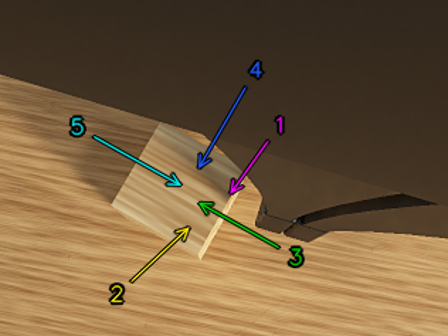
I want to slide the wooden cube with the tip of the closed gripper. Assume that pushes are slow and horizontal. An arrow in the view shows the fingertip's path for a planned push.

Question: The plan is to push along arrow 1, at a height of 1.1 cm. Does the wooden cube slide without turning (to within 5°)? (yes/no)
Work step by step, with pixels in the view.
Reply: The push goes from (267, 141) to (231, 192).
In the view, it goes mostly down.
The center of mass is at (182, 195).
The push's line passes right of the center of mass.
Pushing down, right of the center of mass, turns it clockwise.
Answer: no
